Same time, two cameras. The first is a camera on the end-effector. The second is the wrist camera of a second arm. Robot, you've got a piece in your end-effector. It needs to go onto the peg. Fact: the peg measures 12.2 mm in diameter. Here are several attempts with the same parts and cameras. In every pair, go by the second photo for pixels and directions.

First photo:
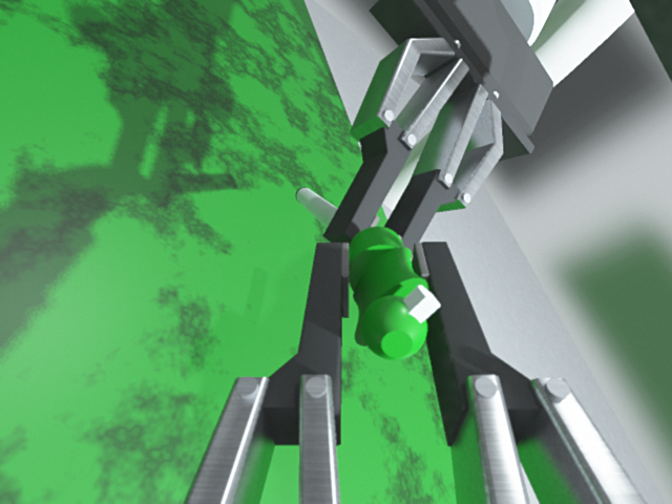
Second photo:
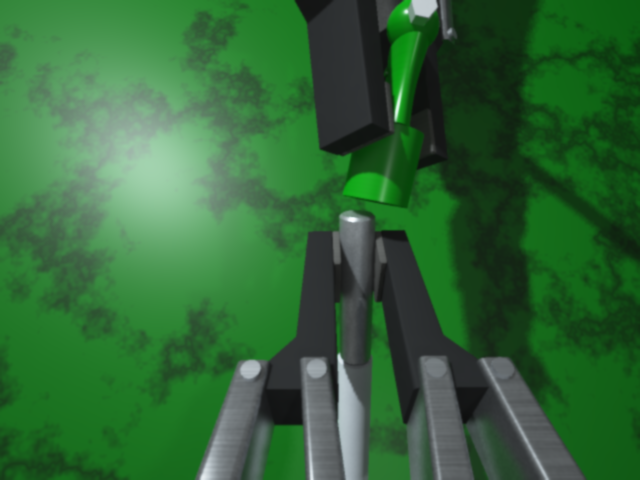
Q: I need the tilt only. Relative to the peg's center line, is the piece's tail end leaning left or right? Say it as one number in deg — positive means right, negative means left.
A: 10.7
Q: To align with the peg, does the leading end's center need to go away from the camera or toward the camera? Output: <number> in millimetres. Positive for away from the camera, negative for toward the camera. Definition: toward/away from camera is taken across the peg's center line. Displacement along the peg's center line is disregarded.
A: -1

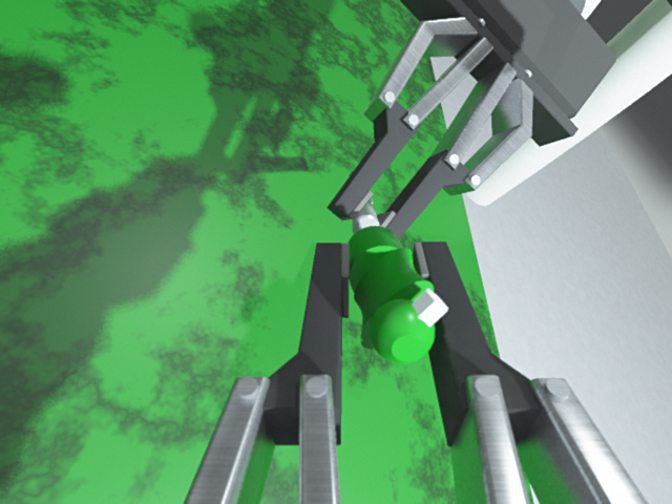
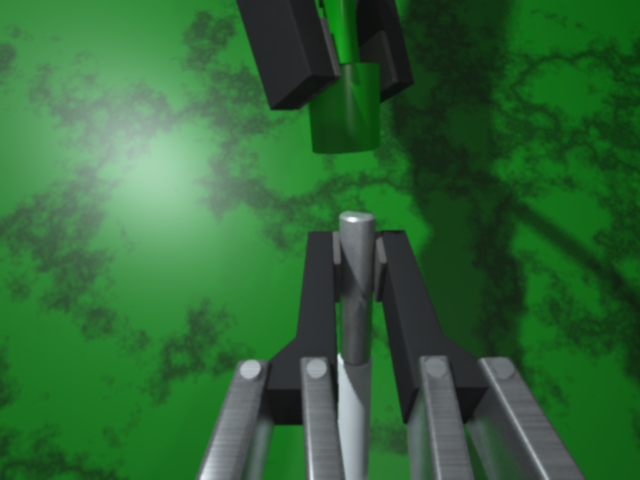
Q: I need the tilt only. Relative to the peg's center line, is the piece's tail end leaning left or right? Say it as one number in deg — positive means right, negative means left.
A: -3.2
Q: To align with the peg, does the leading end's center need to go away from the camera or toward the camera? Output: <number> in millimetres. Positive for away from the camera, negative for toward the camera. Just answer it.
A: -1

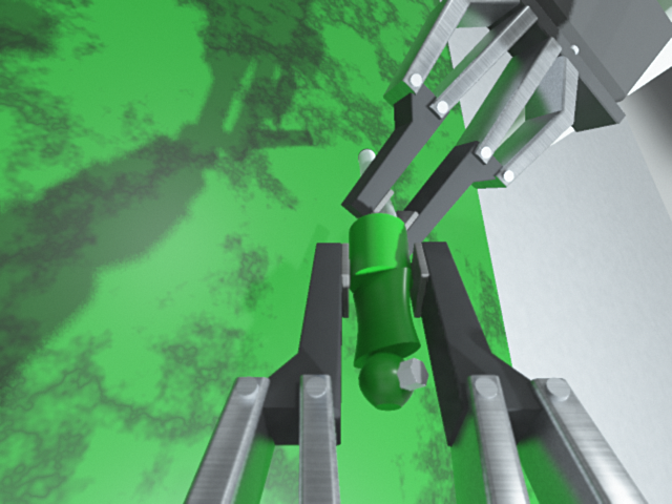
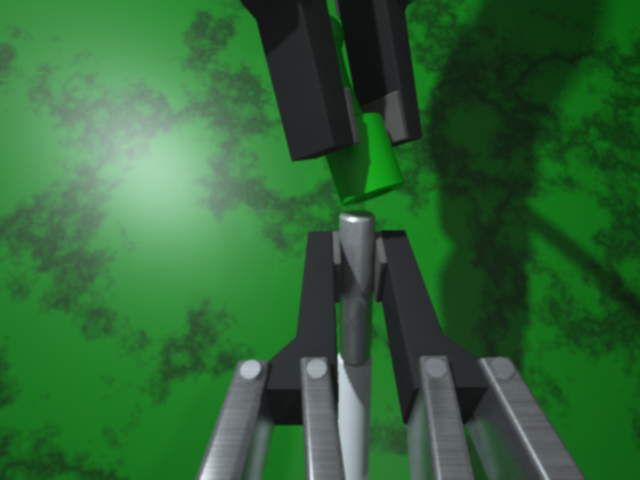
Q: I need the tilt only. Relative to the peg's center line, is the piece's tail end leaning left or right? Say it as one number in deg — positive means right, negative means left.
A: -19.7
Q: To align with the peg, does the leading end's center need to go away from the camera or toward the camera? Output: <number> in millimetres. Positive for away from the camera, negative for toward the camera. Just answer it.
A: -1

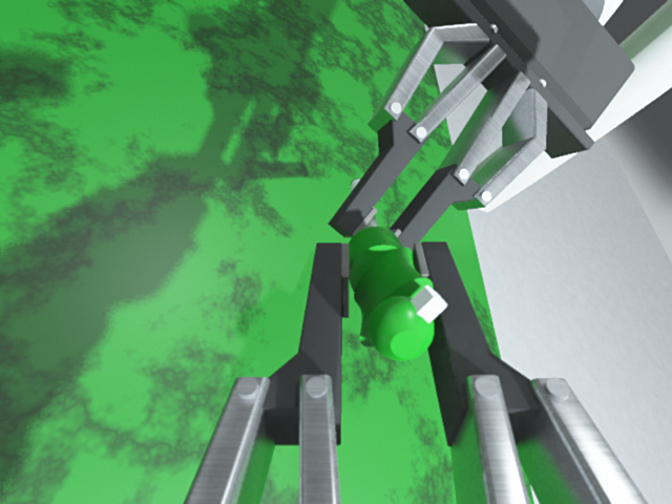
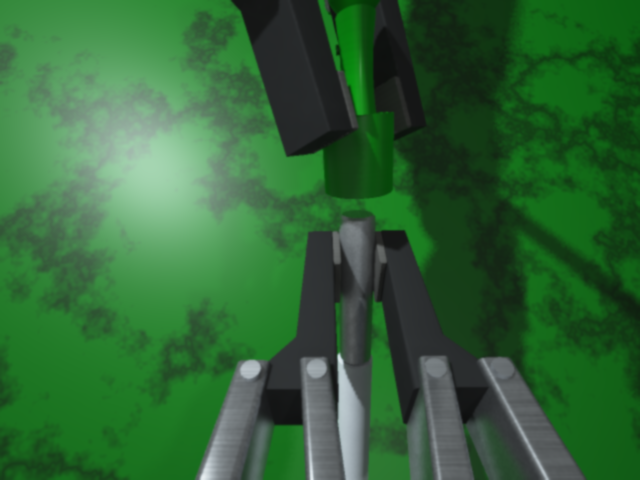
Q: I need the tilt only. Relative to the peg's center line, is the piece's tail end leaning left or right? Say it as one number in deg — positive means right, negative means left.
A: -2.0
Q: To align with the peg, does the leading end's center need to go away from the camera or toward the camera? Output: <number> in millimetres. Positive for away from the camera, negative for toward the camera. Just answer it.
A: 2

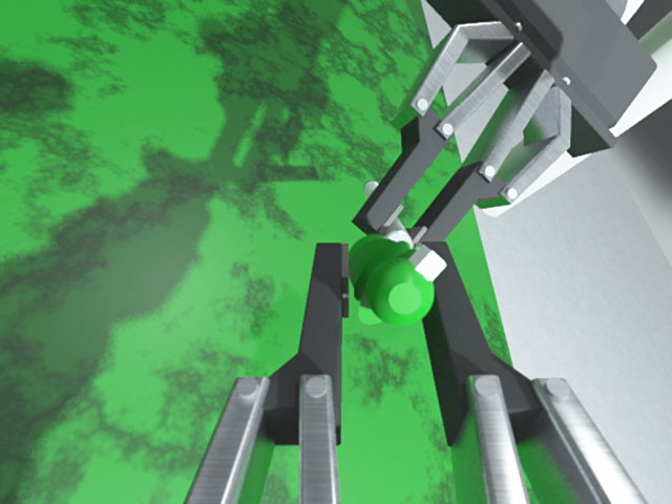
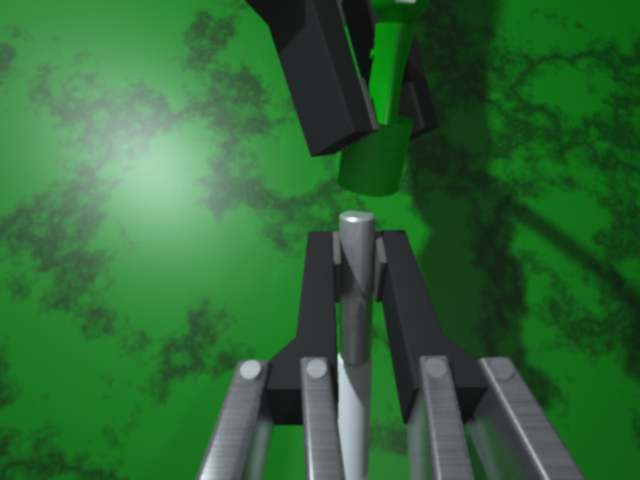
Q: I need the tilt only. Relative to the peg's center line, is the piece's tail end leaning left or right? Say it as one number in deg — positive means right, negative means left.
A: 7.7
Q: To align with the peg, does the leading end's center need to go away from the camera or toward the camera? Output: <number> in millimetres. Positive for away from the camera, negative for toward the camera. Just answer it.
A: -10
